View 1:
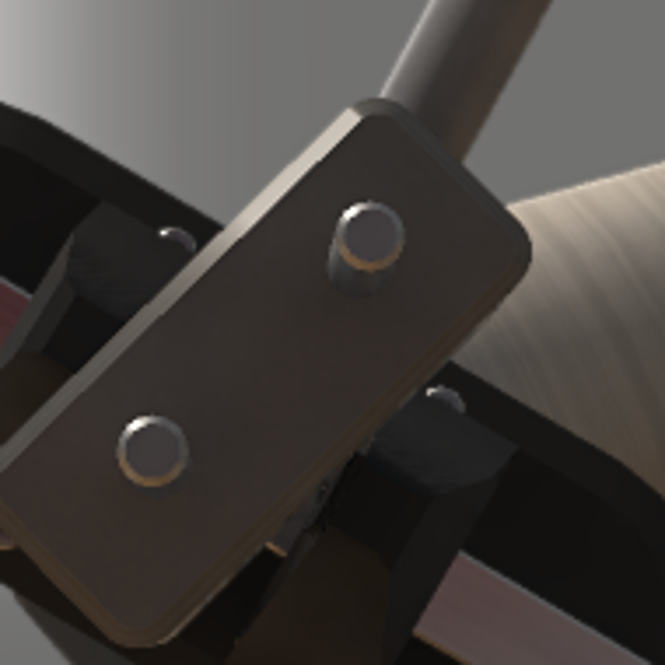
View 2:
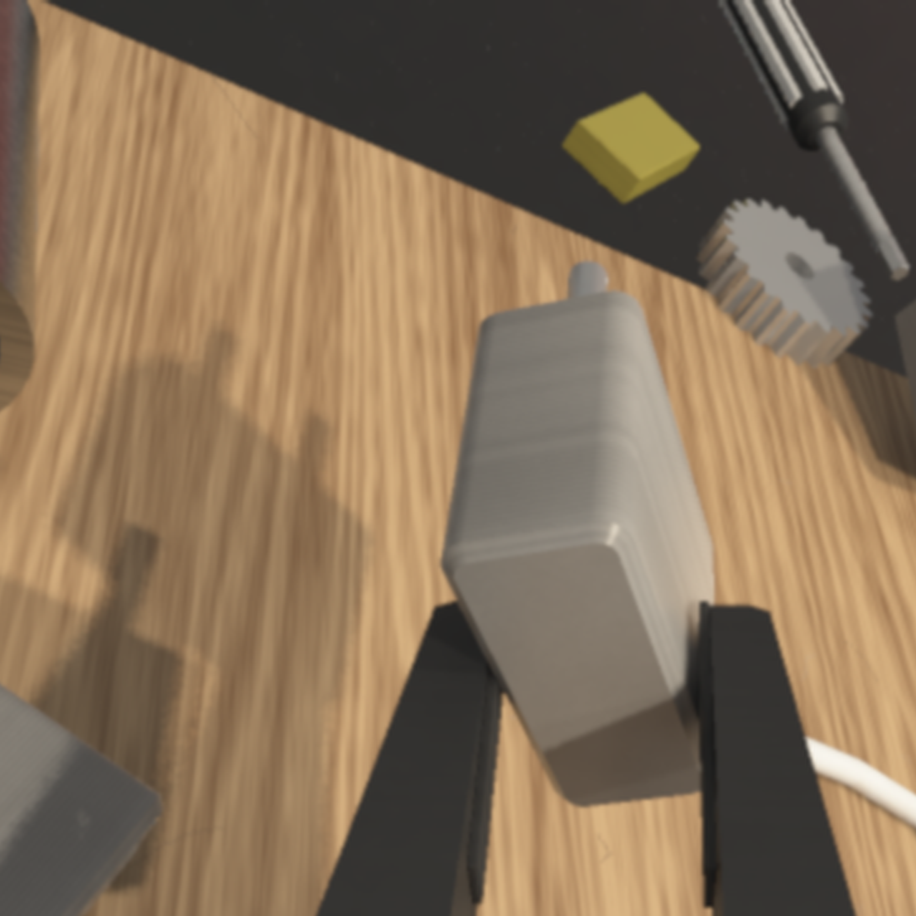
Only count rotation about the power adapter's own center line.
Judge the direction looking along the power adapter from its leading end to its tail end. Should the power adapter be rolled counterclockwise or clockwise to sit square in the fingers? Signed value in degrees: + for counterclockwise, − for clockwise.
15
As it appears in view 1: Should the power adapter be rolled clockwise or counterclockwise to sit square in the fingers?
Counterclockwise
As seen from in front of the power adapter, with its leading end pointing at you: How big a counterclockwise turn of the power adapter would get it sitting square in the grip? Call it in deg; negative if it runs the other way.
15
